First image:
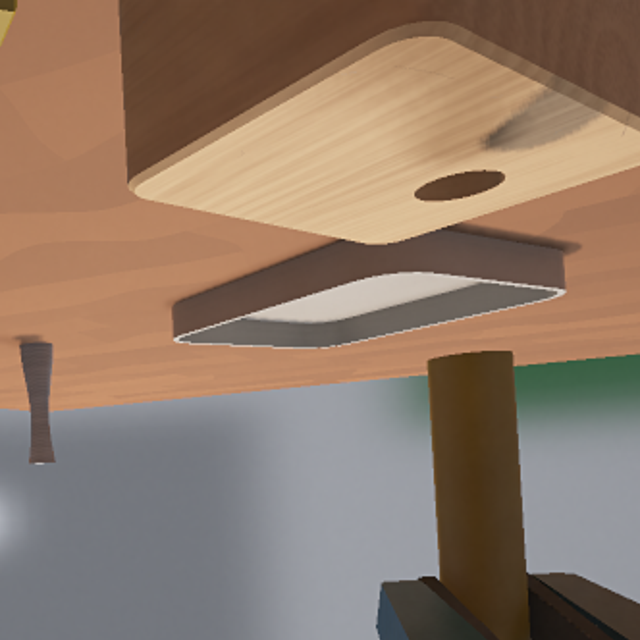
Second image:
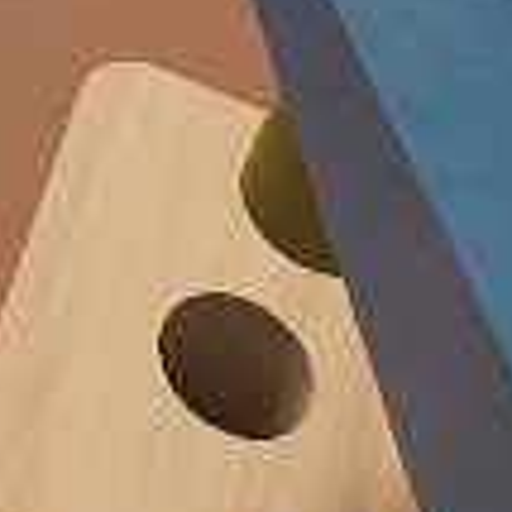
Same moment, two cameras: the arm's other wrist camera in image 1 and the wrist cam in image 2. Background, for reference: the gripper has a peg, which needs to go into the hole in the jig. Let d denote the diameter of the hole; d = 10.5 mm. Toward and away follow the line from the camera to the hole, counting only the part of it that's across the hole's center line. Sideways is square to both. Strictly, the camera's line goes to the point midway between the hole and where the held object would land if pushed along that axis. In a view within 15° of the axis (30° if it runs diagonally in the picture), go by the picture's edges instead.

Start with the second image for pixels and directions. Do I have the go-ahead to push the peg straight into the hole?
Yes. It's lined up and straight, so guide it straight in.
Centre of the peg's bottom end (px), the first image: x=469, y=357
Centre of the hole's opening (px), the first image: x=458, y=186
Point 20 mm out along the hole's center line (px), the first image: x=467, y=340
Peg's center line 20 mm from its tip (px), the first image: x=478, y=512
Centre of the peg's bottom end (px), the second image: x=321, y=203
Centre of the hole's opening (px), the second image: x=235, y=364
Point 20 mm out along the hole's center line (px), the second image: x=312, y=219
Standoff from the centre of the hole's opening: 22.1 mm
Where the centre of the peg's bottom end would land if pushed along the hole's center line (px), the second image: x=236, y=365
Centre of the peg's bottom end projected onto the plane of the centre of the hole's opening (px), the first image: x=459, y=186

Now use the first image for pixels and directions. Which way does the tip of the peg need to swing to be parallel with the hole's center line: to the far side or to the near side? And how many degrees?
0.0°
